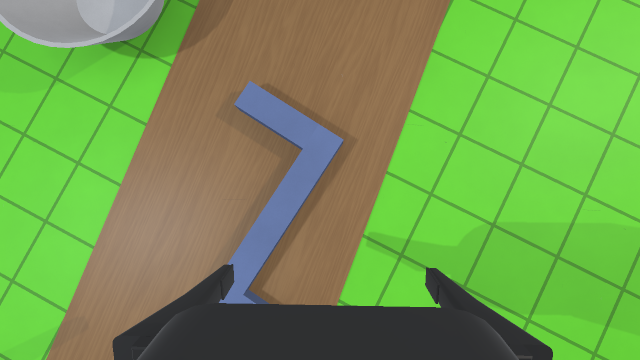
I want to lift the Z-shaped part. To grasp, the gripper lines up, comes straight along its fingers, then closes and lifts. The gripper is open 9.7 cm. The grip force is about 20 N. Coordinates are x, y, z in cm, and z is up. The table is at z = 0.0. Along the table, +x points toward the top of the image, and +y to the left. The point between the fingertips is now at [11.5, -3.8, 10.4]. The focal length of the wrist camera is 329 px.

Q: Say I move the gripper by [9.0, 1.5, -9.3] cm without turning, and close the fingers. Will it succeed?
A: Yes.
